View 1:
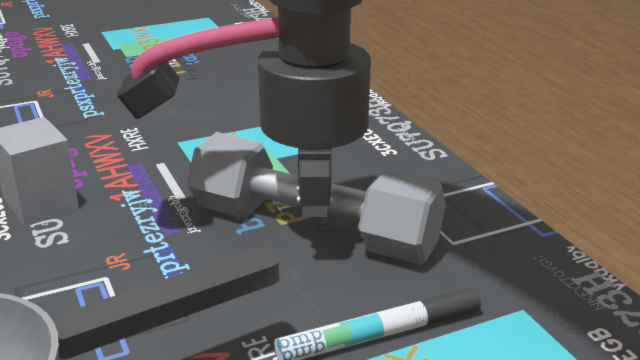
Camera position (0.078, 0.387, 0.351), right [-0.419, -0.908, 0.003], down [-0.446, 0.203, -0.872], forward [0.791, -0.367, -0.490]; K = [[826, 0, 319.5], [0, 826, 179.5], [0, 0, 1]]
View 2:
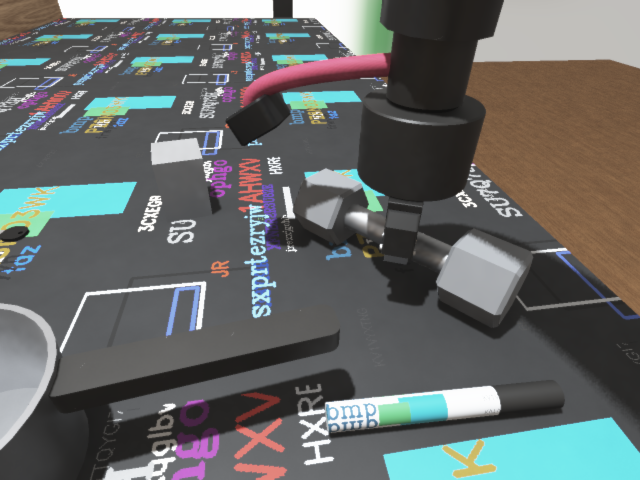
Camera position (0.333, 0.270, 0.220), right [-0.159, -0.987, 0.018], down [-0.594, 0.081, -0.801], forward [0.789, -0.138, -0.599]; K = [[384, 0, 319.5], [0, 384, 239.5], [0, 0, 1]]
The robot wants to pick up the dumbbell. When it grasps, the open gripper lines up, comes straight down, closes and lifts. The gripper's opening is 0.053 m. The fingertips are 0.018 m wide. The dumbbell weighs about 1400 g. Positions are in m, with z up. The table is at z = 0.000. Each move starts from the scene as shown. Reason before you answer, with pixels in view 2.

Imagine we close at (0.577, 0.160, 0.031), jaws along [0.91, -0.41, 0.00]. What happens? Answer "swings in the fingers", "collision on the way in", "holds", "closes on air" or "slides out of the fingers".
Open fingertips: (396, 257) and (402, 220)
Their height above the table: 0.031 m
Way in: clear.
The fingers overlap it by 0.008 m from their tips.
They meet a corner or a slope.
That's too steep for friction to hold.
Answer: slides out of the fingers

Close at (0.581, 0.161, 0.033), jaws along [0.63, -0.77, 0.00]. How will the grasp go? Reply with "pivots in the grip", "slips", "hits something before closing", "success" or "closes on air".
Open fingertips: (379, 247) and (413, 220)
Their height above the table: 0.033 m
Way in: clear.
The fingers overlap it by 0.006 m from their tips.
They meet a corner or a slope.
That's too steep for friction to hold.
Answer: slips
